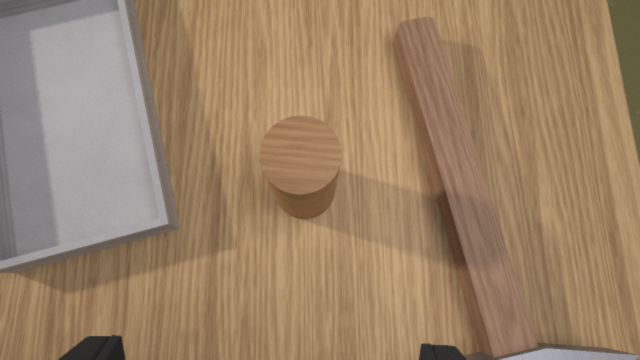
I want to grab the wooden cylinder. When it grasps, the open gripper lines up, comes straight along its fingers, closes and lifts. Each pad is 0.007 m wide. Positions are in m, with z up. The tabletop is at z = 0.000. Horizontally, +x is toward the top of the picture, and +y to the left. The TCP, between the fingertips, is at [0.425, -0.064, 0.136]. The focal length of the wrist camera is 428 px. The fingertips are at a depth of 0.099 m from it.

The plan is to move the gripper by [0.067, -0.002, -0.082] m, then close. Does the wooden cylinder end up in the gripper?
Yes

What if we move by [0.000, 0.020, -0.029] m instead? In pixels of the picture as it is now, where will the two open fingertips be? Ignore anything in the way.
[98, 332] and [327, 338]

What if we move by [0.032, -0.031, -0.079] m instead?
[286, 241] and [445, 245]
